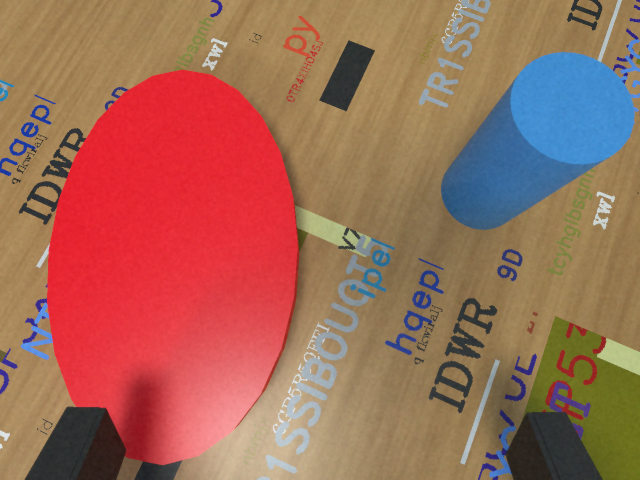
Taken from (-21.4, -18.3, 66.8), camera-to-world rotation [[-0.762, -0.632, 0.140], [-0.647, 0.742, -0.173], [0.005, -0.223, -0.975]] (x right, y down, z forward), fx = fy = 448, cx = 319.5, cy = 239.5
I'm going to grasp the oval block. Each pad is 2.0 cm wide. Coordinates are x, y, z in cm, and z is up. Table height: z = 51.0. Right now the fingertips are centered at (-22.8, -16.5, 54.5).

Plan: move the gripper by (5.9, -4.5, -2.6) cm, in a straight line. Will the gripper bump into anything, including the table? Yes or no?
Yes
